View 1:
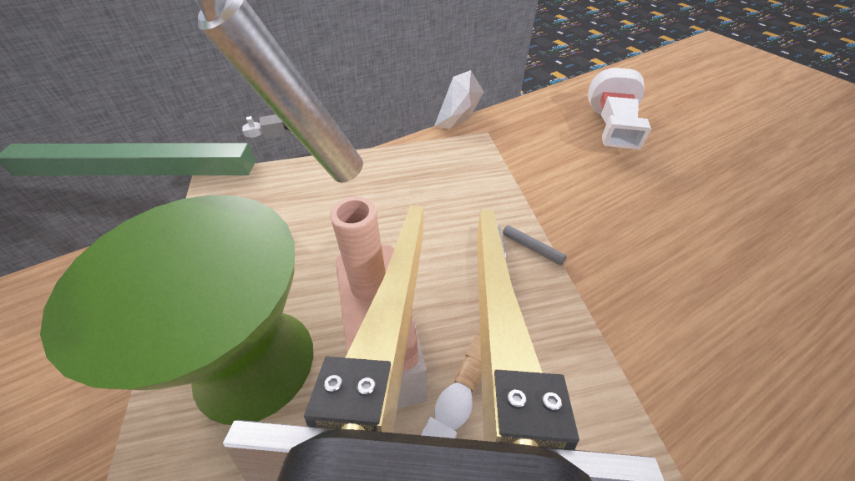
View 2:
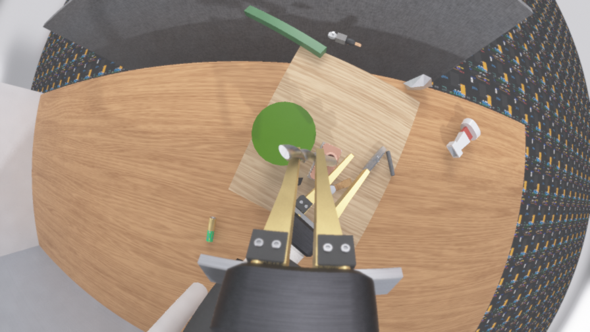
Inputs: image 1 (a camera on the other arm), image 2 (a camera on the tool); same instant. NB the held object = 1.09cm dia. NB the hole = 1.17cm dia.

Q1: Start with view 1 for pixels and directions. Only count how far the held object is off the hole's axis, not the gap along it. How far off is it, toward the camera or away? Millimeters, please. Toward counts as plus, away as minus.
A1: +3.6 mm

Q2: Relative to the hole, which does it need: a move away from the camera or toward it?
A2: away

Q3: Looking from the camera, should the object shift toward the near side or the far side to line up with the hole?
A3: Far side

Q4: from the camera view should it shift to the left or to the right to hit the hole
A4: to the left

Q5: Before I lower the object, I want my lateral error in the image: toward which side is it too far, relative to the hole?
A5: The right.

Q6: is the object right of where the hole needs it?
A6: yes

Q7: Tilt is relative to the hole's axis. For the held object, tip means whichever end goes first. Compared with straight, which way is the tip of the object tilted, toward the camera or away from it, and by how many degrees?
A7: Away from the camera, 6.6°

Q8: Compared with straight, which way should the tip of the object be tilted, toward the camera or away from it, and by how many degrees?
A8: Toward the camera, 6.6°

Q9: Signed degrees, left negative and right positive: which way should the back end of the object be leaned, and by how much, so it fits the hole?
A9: +20.8°
